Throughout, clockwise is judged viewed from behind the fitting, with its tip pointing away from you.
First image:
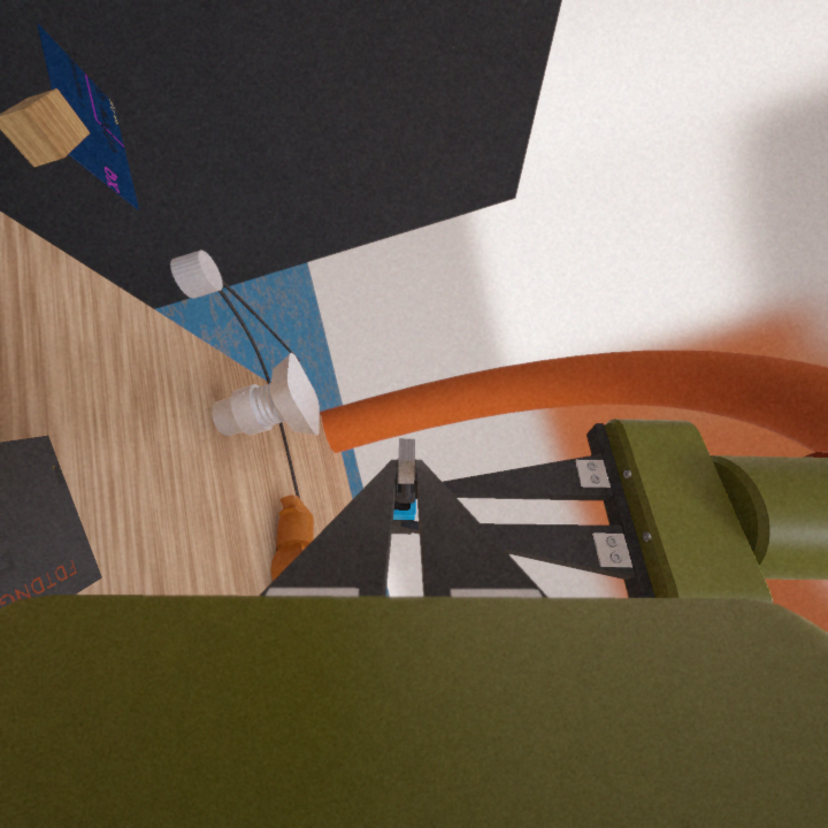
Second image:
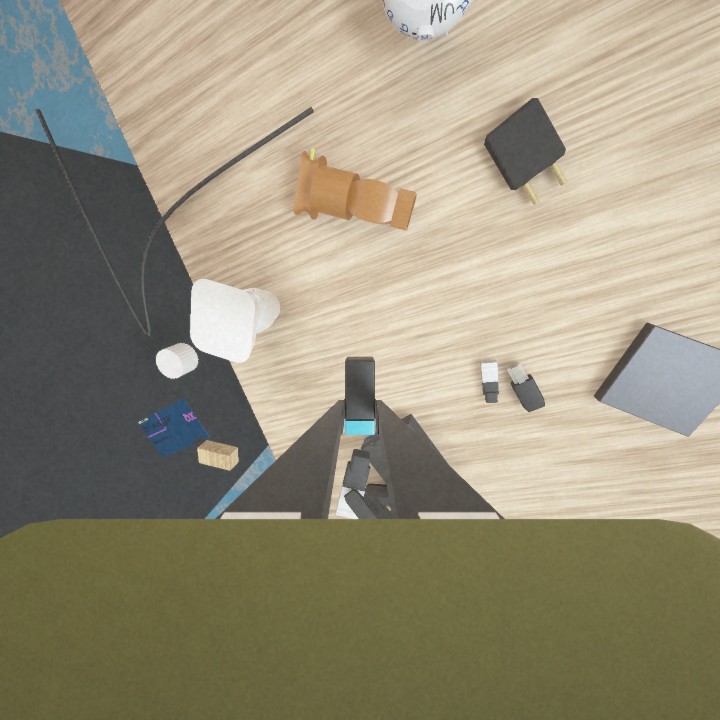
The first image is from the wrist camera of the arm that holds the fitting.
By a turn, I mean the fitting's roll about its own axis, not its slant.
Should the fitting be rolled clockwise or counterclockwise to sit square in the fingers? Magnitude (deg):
0°
